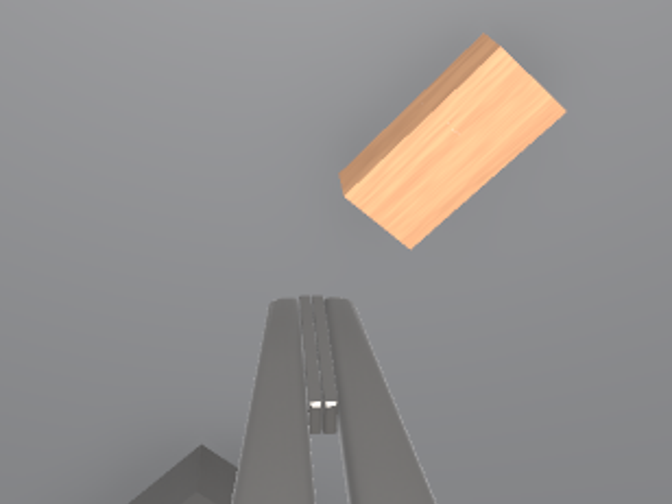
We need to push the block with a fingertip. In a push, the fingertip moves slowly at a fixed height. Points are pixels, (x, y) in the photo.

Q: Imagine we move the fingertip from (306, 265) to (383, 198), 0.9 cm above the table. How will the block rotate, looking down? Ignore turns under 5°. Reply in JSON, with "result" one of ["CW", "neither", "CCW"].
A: {"result": "neither"}
